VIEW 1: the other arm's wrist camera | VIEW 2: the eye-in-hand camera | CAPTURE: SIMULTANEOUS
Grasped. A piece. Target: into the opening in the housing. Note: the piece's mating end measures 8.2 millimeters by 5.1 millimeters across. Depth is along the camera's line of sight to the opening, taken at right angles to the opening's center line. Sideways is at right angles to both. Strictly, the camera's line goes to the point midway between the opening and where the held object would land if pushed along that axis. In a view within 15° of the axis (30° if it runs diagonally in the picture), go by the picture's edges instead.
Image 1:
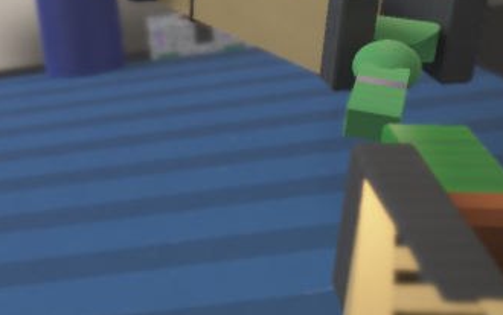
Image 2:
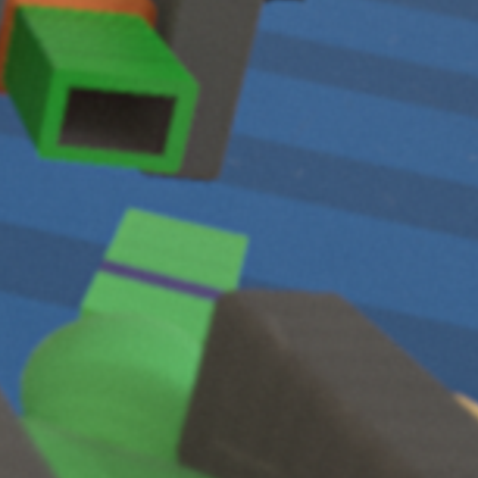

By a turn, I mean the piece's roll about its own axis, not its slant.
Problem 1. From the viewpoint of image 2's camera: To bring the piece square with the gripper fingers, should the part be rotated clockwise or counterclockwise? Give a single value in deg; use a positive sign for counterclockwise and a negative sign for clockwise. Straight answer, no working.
0
